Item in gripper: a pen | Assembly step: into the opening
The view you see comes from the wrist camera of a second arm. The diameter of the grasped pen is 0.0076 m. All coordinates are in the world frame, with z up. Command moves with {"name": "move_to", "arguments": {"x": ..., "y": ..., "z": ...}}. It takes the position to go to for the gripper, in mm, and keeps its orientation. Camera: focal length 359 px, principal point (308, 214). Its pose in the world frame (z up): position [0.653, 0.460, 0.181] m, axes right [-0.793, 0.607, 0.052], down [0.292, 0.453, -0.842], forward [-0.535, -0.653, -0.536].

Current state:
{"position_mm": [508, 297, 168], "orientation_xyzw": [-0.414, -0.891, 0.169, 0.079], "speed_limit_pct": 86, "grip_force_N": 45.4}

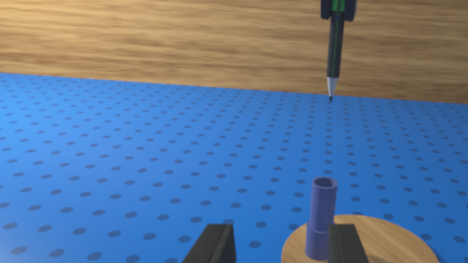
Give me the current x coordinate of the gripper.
508 mm
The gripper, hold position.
{"name": "move_to", "arguments": {"x": 508, "y": 297, "z": 168}}
